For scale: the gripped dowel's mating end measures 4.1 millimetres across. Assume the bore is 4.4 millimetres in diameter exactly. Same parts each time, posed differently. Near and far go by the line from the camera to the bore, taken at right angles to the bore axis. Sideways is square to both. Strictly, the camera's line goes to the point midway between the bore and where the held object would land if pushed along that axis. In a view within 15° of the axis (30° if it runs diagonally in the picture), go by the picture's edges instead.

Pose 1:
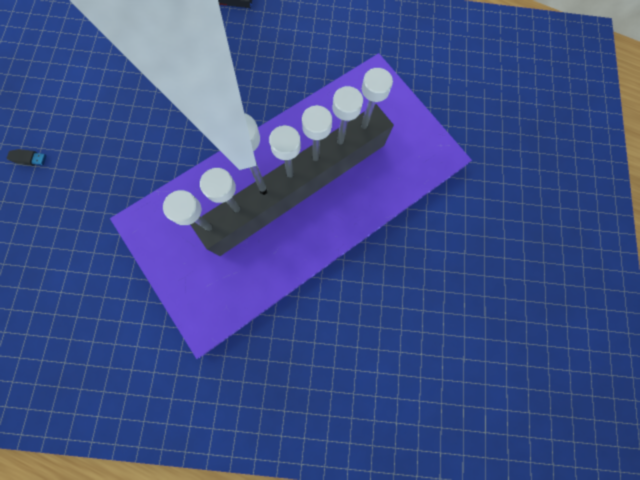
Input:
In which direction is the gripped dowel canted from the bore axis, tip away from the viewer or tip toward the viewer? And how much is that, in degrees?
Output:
0°
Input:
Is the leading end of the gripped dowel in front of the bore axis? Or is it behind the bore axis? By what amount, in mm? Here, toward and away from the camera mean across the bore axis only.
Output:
0.0 mm

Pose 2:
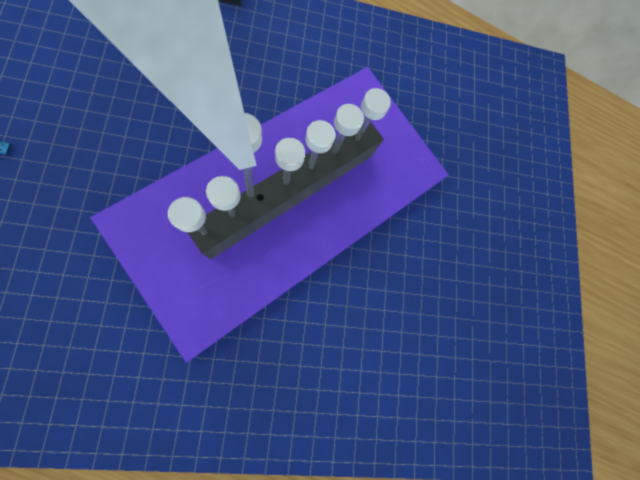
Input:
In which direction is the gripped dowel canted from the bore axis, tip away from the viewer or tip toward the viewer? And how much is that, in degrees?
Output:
Toward, 5°
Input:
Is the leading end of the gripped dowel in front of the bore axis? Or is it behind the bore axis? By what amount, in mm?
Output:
In front, 0.3 mm

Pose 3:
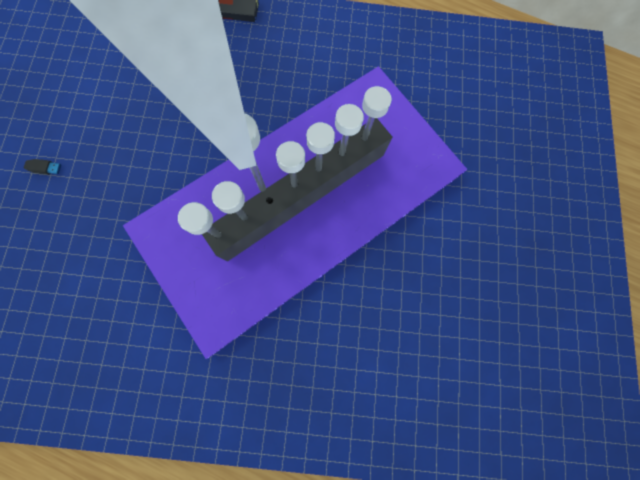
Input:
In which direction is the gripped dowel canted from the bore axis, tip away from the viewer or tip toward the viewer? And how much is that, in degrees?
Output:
0°
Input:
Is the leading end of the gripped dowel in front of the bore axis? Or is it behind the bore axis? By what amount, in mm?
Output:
Behind, 2.6 mm

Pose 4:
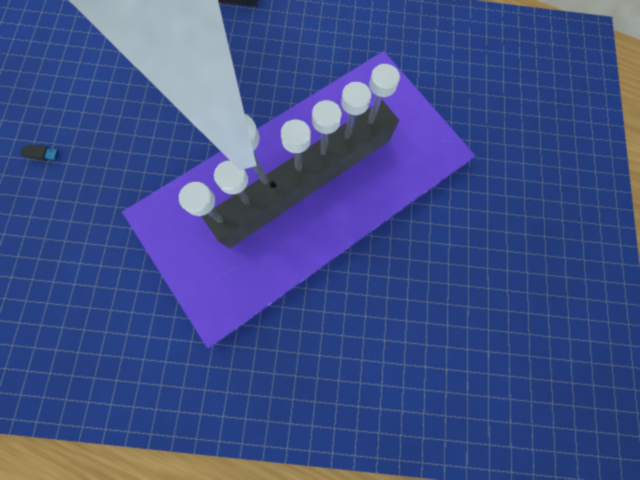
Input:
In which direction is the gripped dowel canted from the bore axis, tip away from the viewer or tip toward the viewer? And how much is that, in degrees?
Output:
Away, 4°

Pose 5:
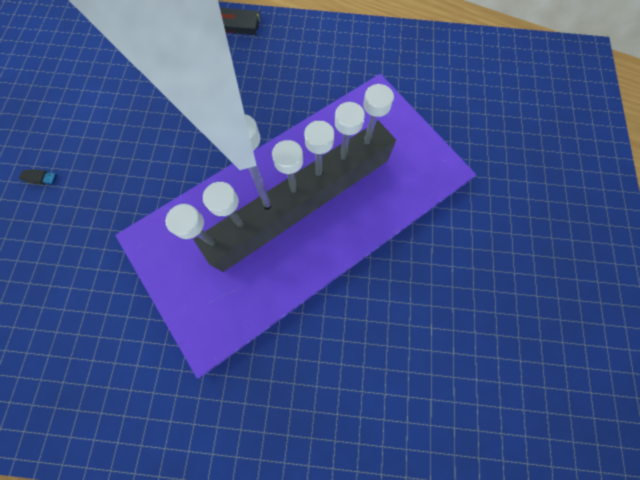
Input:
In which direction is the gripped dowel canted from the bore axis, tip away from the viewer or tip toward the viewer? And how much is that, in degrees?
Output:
Toward, 7°
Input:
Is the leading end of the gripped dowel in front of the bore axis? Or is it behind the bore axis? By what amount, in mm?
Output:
In front, 2.5 mm

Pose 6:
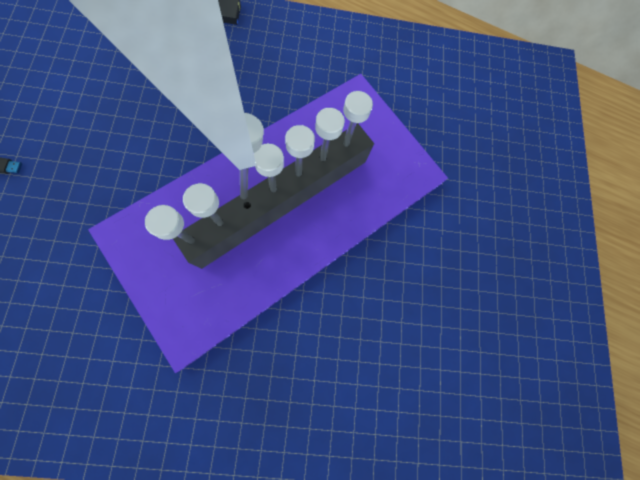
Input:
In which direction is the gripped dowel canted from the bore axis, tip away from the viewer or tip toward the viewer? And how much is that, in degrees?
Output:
0°
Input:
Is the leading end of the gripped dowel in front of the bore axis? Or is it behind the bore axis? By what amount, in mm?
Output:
Behind, 1.7 mm

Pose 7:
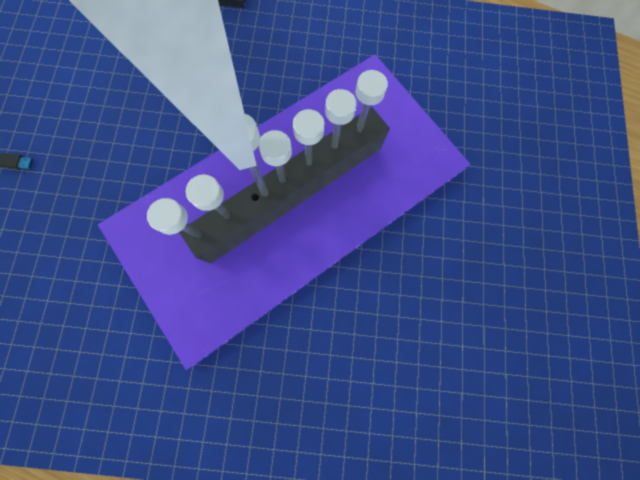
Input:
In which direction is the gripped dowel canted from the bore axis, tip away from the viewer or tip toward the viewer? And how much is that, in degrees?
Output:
Toward, 4°

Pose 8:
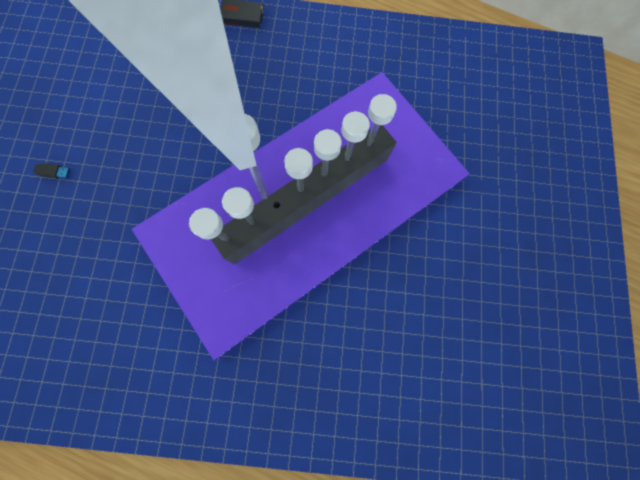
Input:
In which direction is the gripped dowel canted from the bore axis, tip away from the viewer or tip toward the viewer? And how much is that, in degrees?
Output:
Toward, 5°
